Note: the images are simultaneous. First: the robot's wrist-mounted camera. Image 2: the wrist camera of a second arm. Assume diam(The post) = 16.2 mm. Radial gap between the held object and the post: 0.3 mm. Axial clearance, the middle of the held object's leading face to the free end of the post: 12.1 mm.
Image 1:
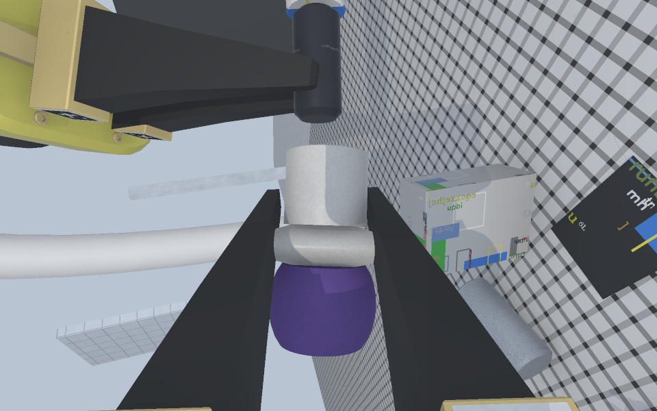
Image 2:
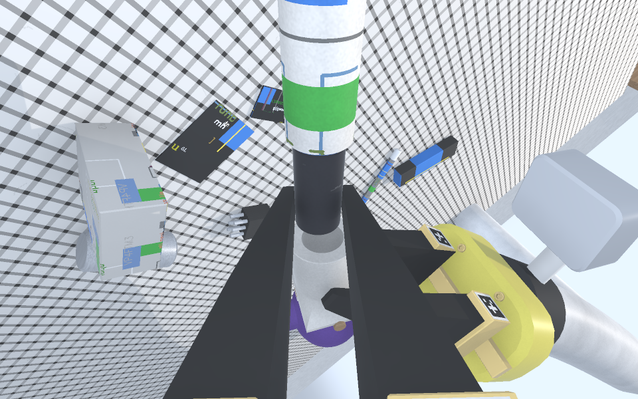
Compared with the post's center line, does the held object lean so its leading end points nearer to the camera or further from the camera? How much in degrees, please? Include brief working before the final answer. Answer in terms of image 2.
Leading end at x=322, y=237
50 mm back along its center line: x=326, y=308
If it were straight, that would be at x=320, y=305
The difference has a component of 3.5 px nearer to the camera
At about 1.84 px/mm, that's 3.5 / 1.84 = 1.9 mm
Its back end leans asin(1.9 / 50) = 2° that way, so its leading end points further from the camera
So: 2° further
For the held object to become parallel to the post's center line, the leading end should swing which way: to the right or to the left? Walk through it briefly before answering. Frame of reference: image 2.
Leading end at x=322, y=237
50 mm back along its center line: x=326, y=308
If it were straight, that would be at x=320, y=305
The difference has a component of 6.7 px to the right
At about 2.05 px/mm, that's 6.7 / 2.05 = 3.3 mm
Its back end leans asin(3.3 / 50) = 4° that way, so its leading end points to the left
So: right
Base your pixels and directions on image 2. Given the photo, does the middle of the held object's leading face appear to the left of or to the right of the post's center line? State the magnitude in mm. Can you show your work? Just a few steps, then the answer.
Leading end at x=322, y=237, post at x=317, y=222
Gap along the axis ≈ 12.1 mm
Pushed straight on, it lands at x=323, y=215
Its miss has a component of 5.4 px to the right
Scale that way ≈ 2.71 px/mm
Offset = 5.4 / 2.71 = 2.0 mm
So: 2.0 mm right
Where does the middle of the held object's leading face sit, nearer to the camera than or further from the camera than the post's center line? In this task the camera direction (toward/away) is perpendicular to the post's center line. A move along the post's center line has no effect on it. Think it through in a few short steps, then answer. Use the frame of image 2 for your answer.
Image 2: leading end at x=322, y=237, post at x=317, y=222
Image 1: leading end at x=327, y=153, post at x=318, y=119
Let g be the gap along the axis, d the offset away from image 2's camera, and s the offset to the right in image 2
s ≈ 2.0 mm
In image 2 it looks 5.8 mm out along the axis: 0.7 g - 0.72 d + 0.01 s = 5.8
In image 1 it looks 2.8 mm across the axis (right is positive): 0.95 d - 0.32 s = 2.8
Solving: g = 12.0 mm, d = 3.6 mm
So: further
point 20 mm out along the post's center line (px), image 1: x=319, y=178
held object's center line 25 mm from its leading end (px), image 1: x=325, y=229
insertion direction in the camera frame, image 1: [-0.02, -1.00, 0.01]
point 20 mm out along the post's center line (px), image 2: x=317, y=256
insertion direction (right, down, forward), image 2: [0.02, -0.74, -0.67]
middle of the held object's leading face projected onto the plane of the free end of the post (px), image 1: x=326, y=116
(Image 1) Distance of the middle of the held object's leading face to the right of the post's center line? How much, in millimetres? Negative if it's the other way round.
+2.9
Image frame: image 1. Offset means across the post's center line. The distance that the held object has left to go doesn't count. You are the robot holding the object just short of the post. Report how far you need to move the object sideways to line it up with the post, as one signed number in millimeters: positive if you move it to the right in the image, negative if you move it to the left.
-2.9 mm
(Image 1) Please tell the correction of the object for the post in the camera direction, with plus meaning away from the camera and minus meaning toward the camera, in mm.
+3.0 mm
